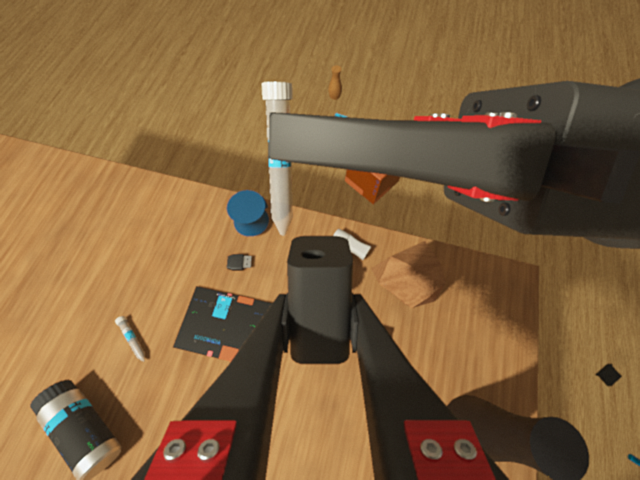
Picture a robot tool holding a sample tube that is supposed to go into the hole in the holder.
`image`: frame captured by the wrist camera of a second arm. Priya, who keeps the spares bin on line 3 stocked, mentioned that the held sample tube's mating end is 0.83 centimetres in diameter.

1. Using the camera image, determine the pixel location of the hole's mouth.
[312, 254]
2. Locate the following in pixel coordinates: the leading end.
[283, 234]
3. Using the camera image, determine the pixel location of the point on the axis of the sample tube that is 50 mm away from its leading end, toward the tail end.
[277, 100]
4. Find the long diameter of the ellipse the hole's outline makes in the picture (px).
22 px
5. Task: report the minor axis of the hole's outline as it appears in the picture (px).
8 px
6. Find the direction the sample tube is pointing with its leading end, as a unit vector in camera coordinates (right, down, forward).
[0.00, 0.94, 0.35]
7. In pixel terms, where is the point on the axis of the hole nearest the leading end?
[312, 235]
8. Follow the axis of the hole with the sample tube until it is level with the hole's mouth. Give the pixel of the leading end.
[283, 253]
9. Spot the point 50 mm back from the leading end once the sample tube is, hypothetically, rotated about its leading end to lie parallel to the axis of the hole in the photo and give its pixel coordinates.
[277, 100]
